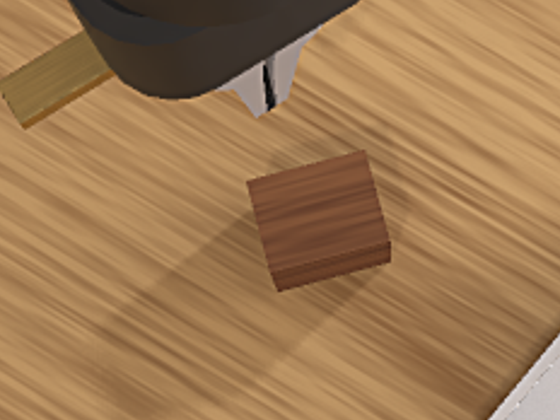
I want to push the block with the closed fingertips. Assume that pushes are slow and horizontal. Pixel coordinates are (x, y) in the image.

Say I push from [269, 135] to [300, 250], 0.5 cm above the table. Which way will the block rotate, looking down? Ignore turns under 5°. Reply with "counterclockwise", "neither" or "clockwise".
counterclockwise
